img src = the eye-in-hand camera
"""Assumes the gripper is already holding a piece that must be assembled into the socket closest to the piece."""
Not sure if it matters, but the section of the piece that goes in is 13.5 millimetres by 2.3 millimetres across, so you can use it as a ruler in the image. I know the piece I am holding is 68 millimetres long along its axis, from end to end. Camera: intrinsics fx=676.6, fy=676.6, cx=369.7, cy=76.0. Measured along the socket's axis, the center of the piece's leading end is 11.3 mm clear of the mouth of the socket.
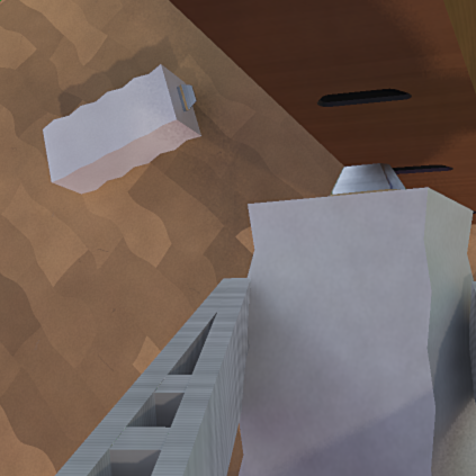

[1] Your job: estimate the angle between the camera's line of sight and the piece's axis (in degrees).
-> 77
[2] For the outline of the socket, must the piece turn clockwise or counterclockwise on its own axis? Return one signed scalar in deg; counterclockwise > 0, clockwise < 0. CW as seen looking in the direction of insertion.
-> -9
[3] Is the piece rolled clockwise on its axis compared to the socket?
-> no
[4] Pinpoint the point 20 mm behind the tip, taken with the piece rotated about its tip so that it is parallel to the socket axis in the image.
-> (362, 295)
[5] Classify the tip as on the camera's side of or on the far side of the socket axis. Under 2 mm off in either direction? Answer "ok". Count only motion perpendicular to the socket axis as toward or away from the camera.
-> ok
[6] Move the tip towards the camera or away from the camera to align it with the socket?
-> towards
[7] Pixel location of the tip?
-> (363, 166)
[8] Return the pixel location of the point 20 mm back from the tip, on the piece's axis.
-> (364, 295)
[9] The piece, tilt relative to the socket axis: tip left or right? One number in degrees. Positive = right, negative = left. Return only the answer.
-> -1
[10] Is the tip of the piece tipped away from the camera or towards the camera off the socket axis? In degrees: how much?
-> 4° towards
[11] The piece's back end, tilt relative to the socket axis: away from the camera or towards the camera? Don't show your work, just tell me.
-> away
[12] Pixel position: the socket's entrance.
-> (362, 97)
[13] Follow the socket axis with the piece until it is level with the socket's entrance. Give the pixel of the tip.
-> (364, 101)
